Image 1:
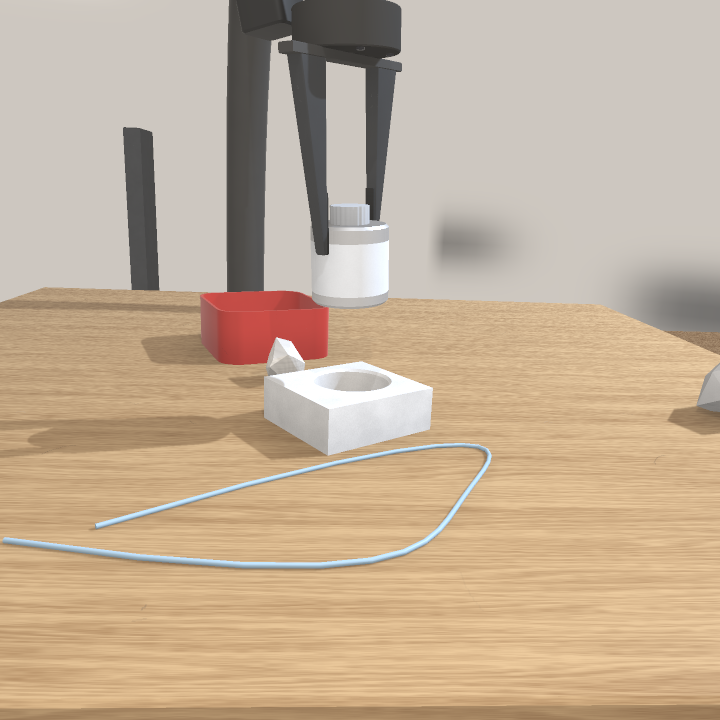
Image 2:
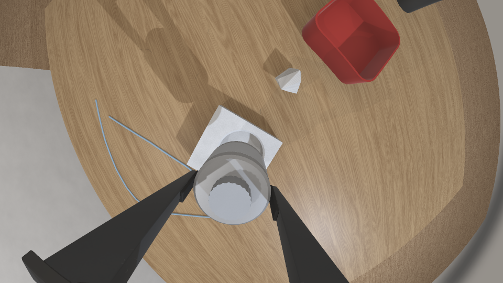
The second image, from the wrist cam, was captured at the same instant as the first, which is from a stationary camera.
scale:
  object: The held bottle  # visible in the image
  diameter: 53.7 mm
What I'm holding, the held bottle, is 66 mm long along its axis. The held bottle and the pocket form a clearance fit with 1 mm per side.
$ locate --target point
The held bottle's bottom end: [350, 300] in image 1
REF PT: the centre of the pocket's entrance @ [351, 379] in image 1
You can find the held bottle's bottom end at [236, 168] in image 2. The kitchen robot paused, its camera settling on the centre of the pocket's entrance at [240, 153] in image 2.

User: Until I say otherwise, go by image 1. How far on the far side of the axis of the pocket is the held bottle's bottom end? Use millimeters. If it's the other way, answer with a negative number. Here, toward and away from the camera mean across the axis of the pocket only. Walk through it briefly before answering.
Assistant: Image 1: leading end at [350, 300], pocket at [351, 379]
Image 2: leading end at [236, 168], pocket at [240, 153]
Let g be the gap along the axis, d the offset away from image 1's camera, and s the offset to the right in image 1
s ≈ -2.9 mm
In image 1 it looks 55.6 mm out along the axis: 0.96 g + 0.28 d = 55.6
In image 2 it looks -5.5 mm across the axis (right is positive): 0.96 d + 0.29 s = -5.5
Solving: g = 59.3 mm, d = -4.9 mm
Answer: -4.9
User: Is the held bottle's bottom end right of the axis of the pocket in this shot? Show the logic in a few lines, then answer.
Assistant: Leading end at [350, 300], pocket at [351, 379]
Gap along the axis ≈ 59.4 mm
Pushed straight in, it lands at [347, 381]
Its miss has a component of 4.0 px left
Scale that way ≈ 1.36 px/mm
Offset = 4.0 / 1.36 = 2.9 mm
Answer: No
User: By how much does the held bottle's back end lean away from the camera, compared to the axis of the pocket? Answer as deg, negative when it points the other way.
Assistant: -4
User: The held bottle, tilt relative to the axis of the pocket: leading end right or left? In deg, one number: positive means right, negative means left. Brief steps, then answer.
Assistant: Leading end at [350, 300]
50 mm back along its center line: [349, 229]
If it were straight, that would be at [352, 228]
The difference has a component of 2.9 px left
At about 1.46 px/mm, that's 2.9 / 1.46 = 2.0 mm
Its back end leans asin(2.0 / 50) = 2° that way, so its leading end points right
Answer: 2
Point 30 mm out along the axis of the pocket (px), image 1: [352, 339]
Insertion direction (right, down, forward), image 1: [-0.04, 0.97, 0.26]
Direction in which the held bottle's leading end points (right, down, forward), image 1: [0.00, 0.95, 0.32]
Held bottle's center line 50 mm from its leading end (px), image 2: [231, 191]
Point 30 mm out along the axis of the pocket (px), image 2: [241, 160]
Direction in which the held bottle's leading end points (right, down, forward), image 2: [-0.01, -0.17, 0.99]
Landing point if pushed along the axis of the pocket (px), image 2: [236, 153]
